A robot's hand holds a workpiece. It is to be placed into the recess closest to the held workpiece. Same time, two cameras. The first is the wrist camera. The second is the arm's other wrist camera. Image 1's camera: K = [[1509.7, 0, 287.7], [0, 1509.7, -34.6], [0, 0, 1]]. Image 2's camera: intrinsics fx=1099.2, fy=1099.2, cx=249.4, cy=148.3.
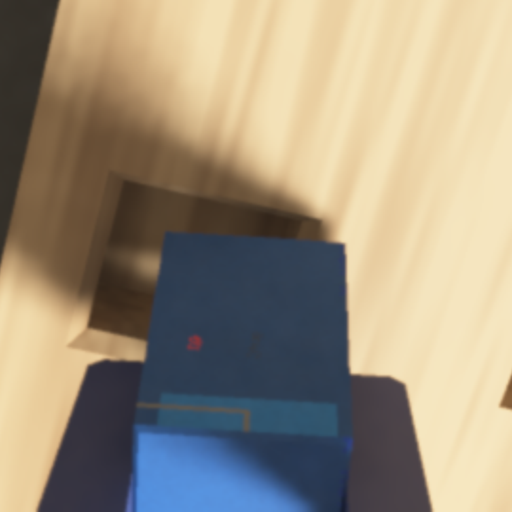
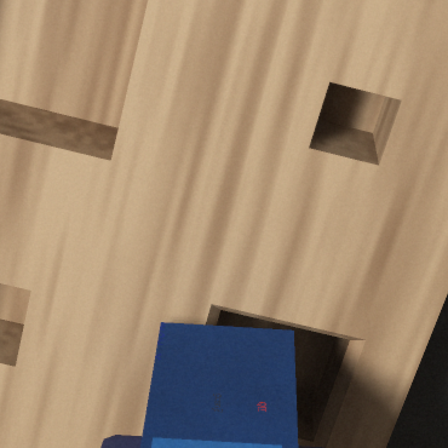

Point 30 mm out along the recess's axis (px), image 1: x=171, y=450
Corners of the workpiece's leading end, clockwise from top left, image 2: x=164, y=323, x=290, y=331, x=281, y=433, x=160, y=425
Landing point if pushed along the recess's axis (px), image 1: x=251, y=300
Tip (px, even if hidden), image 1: x=251, y=308
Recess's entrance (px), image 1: x=191, y=284
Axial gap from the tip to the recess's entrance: 1.7 mm
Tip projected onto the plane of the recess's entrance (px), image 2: x=224, y=373

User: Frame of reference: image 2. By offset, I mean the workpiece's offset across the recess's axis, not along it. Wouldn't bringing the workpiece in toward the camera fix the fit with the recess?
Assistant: No
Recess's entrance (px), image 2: x=268, y=385
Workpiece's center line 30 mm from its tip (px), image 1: x=239, y=485
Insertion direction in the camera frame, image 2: [0.02, -0.42, 0.91]
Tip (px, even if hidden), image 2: x=224, y=379
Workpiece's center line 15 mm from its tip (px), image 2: x=220, y=437

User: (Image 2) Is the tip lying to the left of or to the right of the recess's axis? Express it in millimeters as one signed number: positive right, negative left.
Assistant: -7.4

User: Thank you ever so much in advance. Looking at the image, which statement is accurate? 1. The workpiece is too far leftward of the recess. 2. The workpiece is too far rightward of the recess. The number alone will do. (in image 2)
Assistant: 1

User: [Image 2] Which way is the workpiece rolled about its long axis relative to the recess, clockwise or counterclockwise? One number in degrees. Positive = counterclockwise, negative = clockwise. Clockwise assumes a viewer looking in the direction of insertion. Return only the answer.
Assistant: +11

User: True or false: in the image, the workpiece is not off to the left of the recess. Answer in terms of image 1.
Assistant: True

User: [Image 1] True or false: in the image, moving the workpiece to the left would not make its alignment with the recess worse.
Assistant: True
